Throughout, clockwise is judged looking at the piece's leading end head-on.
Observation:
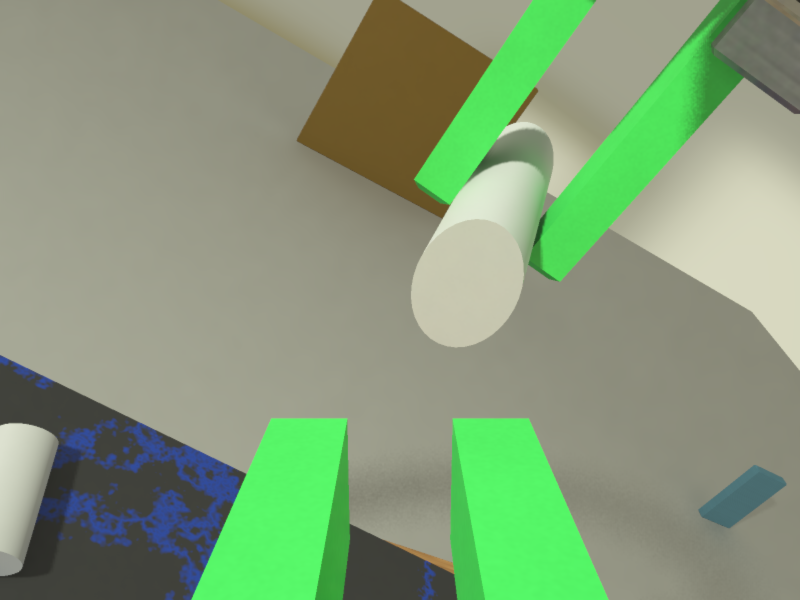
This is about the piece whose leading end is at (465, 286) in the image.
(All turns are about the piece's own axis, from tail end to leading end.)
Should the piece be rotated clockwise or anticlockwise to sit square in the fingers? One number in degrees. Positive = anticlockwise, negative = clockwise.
-12
